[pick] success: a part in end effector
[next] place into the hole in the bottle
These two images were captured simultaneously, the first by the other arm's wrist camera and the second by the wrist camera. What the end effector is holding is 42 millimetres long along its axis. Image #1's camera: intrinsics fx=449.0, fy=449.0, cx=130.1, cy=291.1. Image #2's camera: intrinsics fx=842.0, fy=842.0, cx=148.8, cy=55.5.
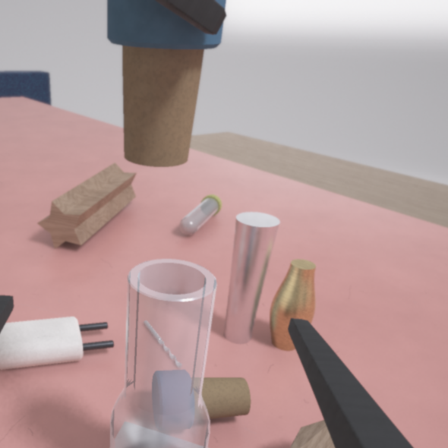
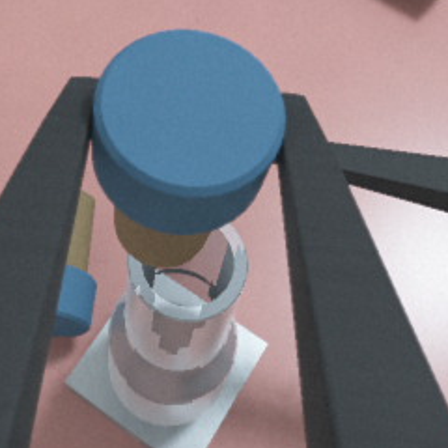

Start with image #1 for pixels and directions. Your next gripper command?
Tilt the part's upper end 2.9° further from the camera, pivoting on its tip. Shift the part 6.8 mm to the right and 5.3 mm nearer to the camera. Then push it straight in.
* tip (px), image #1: (155, 157)
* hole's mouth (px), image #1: (171, 277)
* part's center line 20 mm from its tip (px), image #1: (161, 75)
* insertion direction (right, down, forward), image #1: [-0.03, 0.87, 0.49]
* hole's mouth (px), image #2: (187, 260)
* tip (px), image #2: (161, 221)
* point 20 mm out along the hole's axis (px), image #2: (194, 224)
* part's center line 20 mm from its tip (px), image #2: (173, 173)
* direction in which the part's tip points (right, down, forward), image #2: [-0.08, 0.55, 0.83]
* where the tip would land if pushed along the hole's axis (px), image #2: (155, 282)
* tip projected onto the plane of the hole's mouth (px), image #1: (149, 268)
